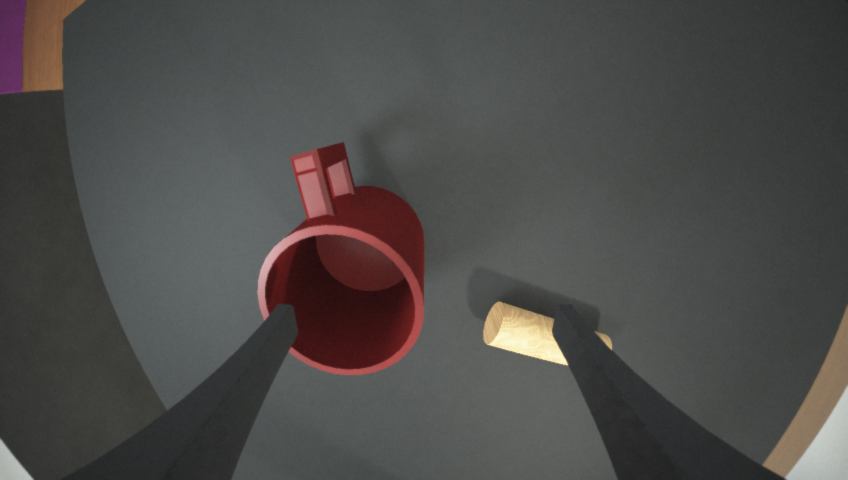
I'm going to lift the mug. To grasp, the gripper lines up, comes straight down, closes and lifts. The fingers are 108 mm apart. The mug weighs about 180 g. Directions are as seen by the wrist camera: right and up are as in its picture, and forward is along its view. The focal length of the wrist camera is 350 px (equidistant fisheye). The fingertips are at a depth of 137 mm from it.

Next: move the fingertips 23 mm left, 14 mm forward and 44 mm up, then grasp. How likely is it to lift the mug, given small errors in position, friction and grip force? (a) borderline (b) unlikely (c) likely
c

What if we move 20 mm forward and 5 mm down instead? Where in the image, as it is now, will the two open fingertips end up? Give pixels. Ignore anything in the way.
(310, 319) and (538, 319)

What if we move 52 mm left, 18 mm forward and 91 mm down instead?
(240, 454) and (429, 475)

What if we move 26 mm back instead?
(269, 334) and (580, 334)

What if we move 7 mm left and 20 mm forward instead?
(296, 309) and (525, 310)

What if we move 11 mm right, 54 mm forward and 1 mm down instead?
(348, 299) and (539, 298)

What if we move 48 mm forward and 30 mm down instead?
(328, 352) and (520, 352)

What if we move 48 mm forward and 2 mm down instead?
(326, 302) and (522, 302)
